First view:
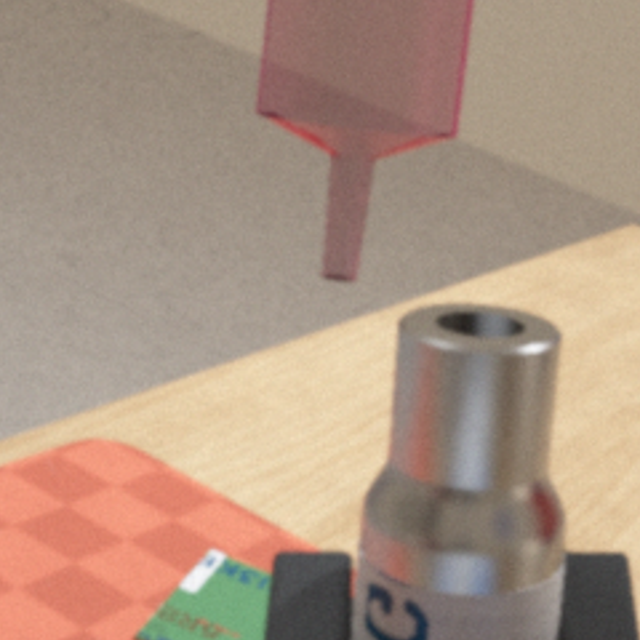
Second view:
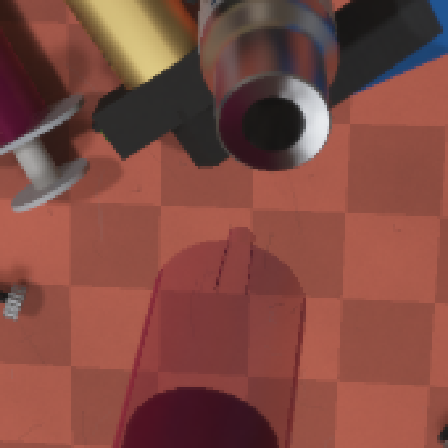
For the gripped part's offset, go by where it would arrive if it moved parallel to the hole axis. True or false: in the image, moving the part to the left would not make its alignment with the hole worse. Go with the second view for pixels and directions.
False
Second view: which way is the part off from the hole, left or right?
left
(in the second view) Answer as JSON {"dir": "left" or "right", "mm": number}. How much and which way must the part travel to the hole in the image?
{"dir": "right", "mm": 4.6}
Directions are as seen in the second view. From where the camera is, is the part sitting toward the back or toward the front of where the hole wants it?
back
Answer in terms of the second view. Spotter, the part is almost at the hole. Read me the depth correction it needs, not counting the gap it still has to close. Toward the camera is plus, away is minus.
+16.0 mm
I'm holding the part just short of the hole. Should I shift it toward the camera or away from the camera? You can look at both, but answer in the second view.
I should shift it toward the camera.
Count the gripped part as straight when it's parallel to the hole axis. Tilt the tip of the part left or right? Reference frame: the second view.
Left
